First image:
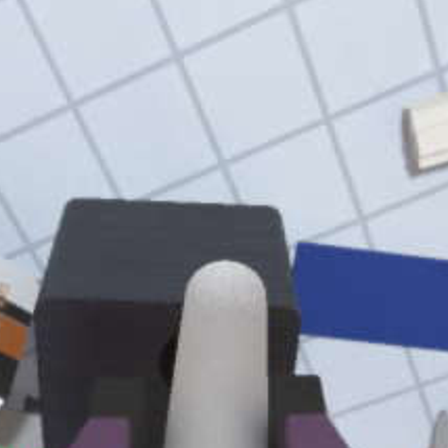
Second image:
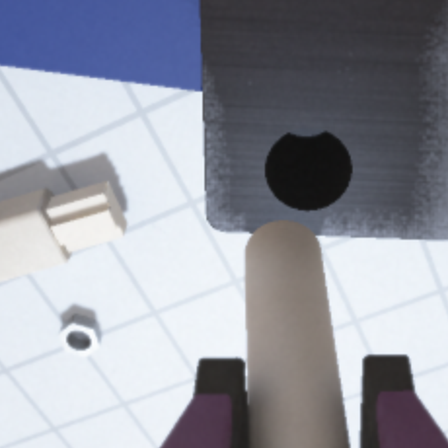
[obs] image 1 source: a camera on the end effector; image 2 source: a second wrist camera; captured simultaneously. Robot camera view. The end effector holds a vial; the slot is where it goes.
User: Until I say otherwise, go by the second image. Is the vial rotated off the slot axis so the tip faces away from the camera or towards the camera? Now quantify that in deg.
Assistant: towards, 1°

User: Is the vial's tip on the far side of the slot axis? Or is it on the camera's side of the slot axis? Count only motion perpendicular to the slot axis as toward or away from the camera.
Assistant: far side

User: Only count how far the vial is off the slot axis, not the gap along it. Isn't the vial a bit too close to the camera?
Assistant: No

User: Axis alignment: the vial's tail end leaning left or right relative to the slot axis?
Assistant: right
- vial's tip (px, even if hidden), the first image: (225, 296)
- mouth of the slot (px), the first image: (199, 364)
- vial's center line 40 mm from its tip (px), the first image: (218, 418)
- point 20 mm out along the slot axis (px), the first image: (199, 423)
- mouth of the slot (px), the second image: (308, 170)
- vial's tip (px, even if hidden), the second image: (282, 252)
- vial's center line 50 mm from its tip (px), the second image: (298, 429)
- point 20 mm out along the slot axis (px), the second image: (310, 225)
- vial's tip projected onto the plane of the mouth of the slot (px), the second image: (282, 247)
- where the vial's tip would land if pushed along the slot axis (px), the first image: (225, 291)

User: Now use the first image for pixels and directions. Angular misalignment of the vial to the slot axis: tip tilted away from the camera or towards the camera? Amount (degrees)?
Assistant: away, 1°

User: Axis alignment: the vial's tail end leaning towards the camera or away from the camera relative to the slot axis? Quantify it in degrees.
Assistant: towards, 1°
